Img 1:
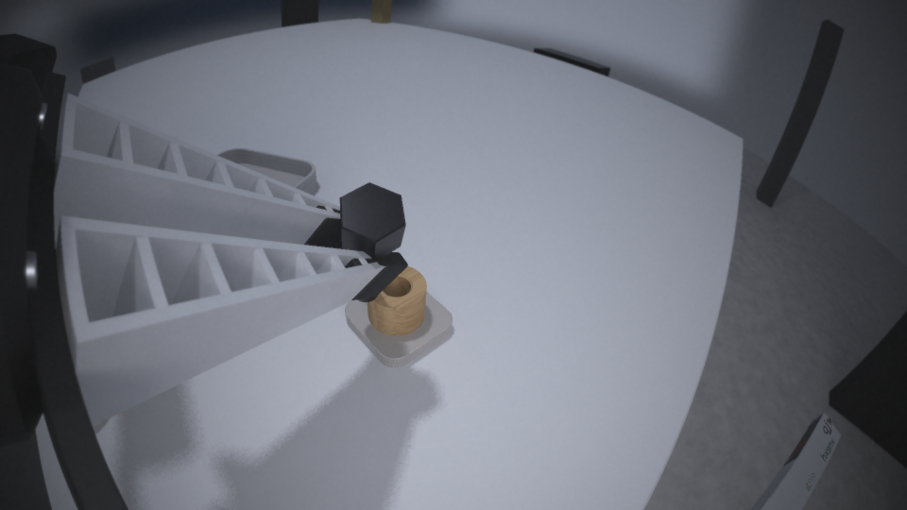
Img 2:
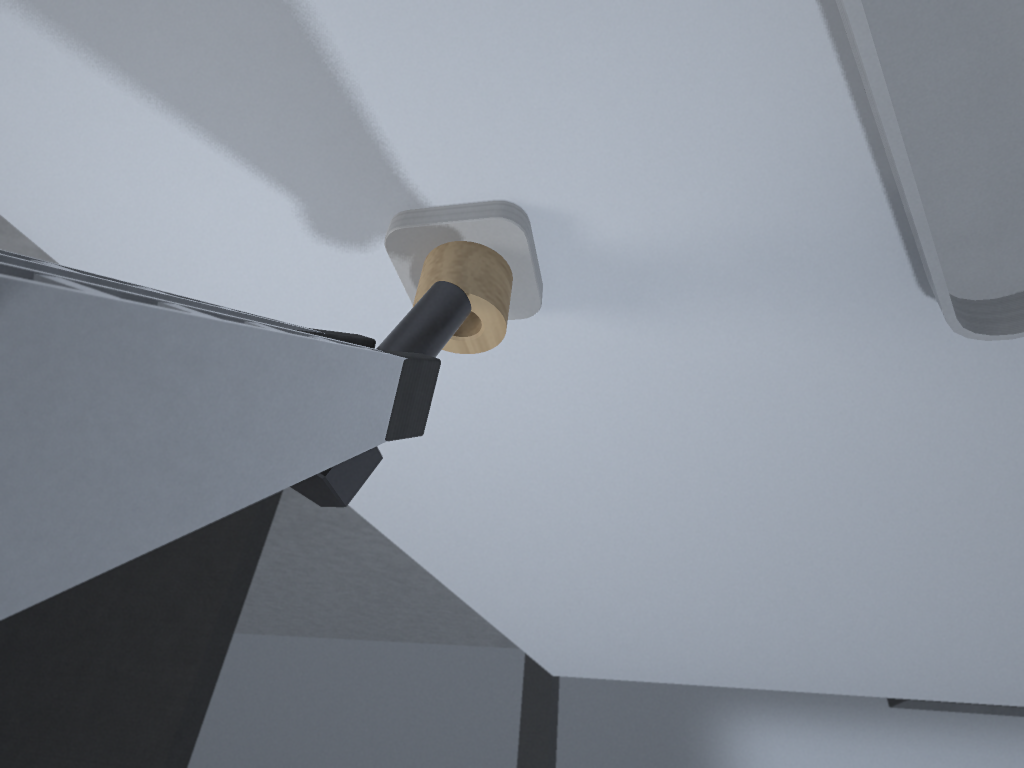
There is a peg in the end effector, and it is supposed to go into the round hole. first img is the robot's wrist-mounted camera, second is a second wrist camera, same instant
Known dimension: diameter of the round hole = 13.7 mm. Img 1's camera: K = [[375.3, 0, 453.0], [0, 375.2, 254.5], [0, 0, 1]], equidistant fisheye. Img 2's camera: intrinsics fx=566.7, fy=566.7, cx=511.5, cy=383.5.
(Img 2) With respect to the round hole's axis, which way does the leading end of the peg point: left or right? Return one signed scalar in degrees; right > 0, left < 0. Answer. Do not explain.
+21.8

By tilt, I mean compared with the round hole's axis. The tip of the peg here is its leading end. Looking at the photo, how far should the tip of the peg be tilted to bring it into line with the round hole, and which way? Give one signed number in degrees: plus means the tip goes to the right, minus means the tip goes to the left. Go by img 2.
-21.8°

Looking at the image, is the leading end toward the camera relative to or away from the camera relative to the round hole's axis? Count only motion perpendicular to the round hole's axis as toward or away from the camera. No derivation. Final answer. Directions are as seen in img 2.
Toward

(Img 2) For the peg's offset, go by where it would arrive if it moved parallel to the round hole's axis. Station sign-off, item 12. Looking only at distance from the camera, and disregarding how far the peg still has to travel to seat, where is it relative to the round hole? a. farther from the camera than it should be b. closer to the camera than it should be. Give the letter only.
b

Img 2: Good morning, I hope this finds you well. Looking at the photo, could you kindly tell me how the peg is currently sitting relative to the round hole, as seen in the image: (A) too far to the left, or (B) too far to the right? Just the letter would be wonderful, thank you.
A

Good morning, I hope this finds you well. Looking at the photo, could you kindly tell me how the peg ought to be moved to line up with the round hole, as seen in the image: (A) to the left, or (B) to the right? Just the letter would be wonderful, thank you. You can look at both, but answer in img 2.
B
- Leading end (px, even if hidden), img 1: x=365, y=290
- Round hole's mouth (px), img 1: x=396, y=285
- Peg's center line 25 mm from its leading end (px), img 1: x=367, y=265
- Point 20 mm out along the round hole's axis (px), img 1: x=396, y=252
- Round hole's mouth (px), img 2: x=458, y=324
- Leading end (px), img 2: x=453, y=297
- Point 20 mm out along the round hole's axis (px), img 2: x=448, y=379
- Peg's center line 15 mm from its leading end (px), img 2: x=423, y=332
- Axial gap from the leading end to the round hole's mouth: 3.5 mm
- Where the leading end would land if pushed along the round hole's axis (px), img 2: x=455, y=288
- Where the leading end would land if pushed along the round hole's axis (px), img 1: x=365, y=295

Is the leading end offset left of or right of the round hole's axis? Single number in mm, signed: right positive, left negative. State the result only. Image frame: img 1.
-14.3

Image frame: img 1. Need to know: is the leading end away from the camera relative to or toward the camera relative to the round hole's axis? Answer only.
Toward
